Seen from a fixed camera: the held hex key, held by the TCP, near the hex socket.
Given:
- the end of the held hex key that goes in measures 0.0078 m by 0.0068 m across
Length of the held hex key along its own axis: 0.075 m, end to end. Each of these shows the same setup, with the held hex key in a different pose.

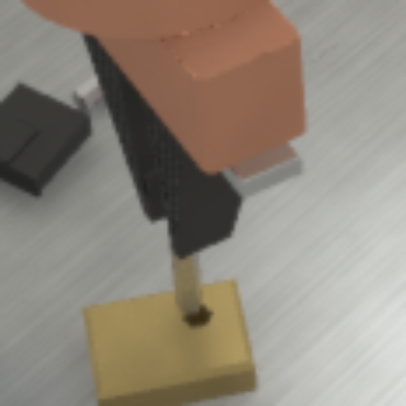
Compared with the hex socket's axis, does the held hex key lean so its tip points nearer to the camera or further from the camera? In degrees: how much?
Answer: further, 8 deg

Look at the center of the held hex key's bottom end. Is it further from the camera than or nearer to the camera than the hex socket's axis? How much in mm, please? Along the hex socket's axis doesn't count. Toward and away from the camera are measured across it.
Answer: further, 4 mm

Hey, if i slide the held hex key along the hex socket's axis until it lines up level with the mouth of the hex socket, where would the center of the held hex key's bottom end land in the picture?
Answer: [189, 304]

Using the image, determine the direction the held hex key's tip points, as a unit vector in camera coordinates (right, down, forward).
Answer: [-0.04, 0.60, 0.80]

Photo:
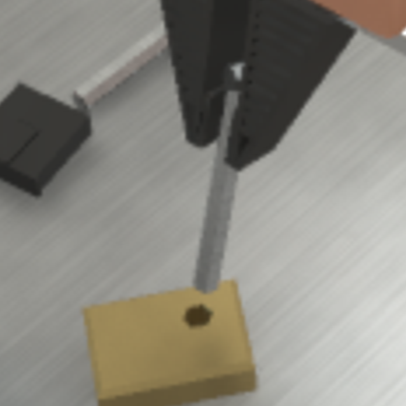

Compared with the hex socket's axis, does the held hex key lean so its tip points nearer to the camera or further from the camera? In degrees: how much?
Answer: nearer, 15 deg

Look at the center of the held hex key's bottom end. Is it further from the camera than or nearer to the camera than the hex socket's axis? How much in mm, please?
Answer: nearer, 2 mm

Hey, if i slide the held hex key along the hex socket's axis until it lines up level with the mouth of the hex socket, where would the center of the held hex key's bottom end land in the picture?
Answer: [208, 318]

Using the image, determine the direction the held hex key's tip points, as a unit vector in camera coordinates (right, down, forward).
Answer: [-0.18, 0.86, 0.47]
